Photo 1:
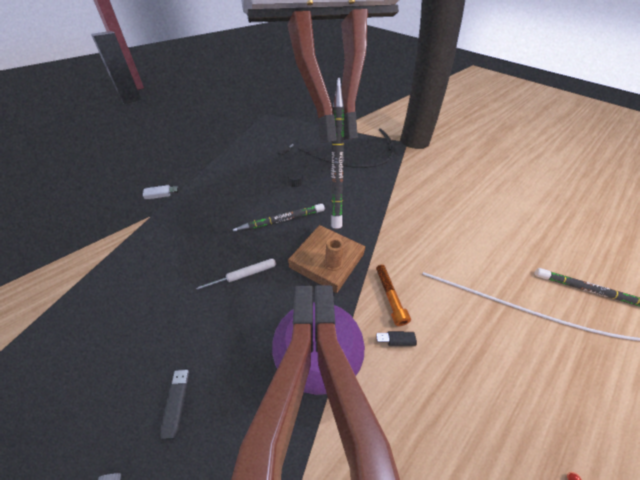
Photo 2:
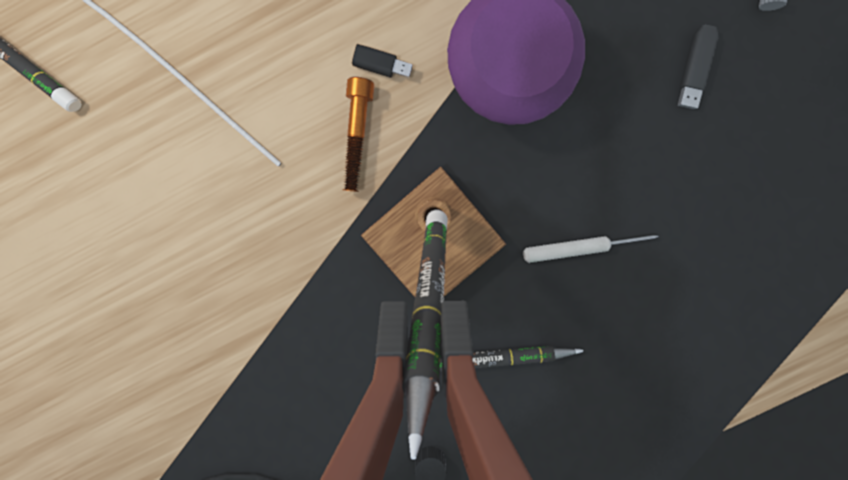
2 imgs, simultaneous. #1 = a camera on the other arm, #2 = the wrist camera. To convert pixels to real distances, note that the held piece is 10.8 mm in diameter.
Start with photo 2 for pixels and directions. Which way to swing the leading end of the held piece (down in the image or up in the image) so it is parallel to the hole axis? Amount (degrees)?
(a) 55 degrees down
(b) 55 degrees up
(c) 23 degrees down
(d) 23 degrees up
c

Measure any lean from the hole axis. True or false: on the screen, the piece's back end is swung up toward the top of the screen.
False

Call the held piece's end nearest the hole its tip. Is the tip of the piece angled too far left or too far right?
Too far right

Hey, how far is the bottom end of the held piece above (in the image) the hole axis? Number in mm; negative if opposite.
0.1
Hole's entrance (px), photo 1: (335, 243)
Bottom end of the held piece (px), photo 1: (336, 226)
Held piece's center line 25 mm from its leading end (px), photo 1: (336, 203)
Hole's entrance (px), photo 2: (434, 216)
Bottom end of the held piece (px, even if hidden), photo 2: (437, 218)
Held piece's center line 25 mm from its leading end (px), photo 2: (434, 241)
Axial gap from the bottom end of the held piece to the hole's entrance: 27.0 mm
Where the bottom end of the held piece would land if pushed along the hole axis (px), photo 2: (435, 216)
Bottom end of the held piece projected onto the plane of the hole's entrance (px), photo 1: (334, 243)
